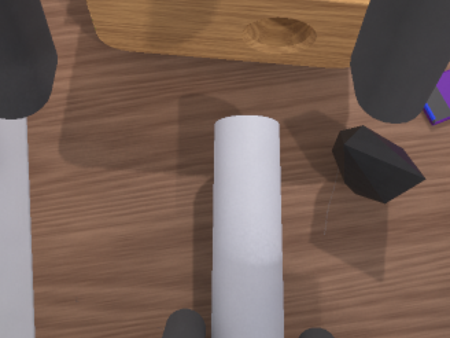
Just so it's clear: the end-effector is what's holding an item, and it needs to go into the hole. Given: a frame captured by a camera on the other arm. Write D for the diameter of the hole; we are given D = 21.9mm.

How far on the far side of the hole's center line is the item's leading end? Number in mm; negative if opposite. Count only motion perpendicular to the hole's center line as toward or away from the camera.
3.9
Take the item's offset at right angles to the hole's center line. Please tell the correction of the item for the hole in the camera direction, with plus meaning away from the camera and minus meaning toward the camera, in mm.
-3.9 mm
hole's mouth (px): [278, 36]
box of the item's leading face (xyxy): [214, 115, 279, 134]
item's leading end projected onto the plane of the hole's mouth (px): [251, 41]
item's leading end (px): [246, 125]
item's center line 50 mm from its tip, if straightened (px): [238, 281]
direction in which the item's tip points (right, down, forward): [0.02, -0.94, 0.34]
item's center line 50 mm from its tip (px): [247, 282]
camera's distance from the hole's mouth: 20.1 cm
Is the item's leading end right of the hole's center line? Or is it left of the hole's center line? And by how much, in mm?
left, 9.5 mm
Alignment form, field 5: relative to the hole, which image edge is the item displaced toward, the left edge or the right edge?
Left edge
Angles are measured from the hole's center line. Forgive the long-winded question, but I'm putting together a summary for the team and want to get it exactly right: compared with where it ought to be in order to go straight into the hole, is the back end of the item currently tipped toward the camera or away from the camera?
Away
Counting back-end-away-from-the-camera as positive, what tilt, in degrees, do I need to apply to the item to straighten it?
-3 degrees
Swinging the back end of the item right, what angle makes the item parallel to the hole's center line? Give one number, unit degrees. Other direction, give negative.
-3
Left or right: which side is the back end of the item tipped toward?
Right
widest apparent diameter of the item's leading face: 64 px
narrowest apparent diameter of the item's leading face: 19 px
